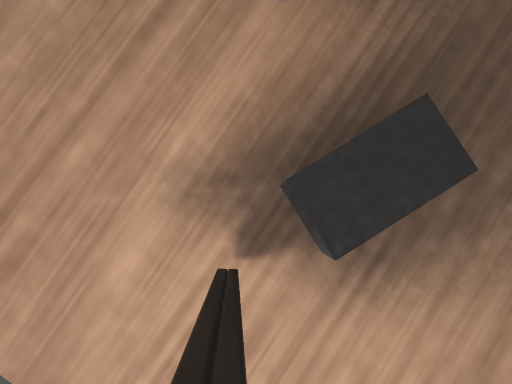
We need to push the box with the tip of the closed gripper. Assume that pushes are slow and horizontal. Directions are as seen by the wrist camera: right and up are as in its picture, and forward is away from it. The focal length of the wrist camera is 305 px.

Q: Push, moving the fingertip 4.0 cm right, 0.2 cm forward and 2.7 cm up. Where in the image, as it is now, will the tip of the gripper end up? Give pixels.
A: (326, 209)

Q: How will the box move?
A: It slides along with almost no turn.
